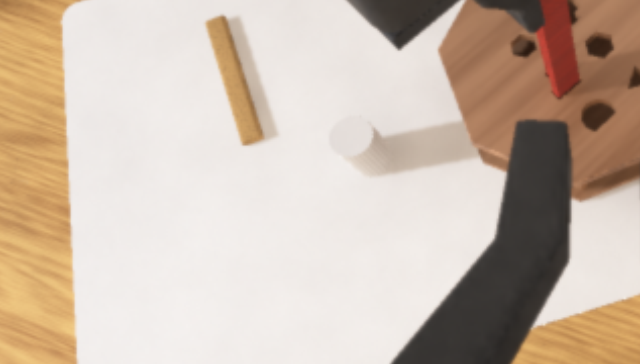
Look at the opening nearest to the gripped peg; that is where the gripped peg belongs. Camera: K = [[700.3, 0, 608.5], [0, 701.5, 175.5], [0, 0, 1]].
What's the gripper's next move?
It's lined up and straight, so slide it straight in.
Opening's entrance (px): [560, 79]
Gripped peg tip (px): [559, 79]
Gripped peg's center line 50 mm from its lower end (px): [545, 15]
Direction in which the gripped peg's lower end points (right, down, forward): [0.04, 0.33, 0.95]
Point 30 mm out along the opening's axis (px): [552, 43]
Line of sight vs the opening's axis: 28°
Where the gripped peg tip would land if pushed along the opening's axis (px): [560, 80]
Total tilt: 0°
